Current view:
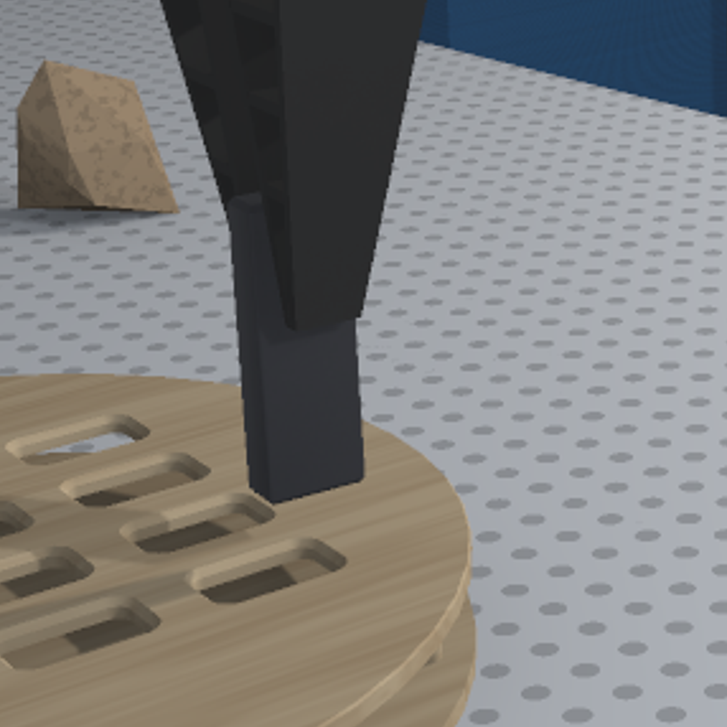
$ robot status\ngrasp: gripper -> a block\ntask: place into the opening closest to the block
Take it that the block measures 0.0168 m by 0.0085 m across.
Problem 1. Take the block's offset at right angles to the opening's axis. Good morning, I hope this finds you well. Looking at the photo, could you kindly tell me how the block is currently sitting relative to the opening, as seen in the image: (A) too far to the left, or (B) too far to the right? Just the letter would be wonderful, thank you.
B
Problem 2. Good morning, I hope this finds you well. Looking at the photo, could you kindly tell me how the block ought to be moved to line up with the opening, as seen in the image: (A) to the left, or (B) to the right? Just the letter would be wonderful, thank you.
A
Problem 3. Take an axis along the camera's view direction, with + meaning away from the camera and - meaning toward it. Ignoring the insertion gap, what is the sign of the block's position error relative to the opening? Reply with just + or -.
+
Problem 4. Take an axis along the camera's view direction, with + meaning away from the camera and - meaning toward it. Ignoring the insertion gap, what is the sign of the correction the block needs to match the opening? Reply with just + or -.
-
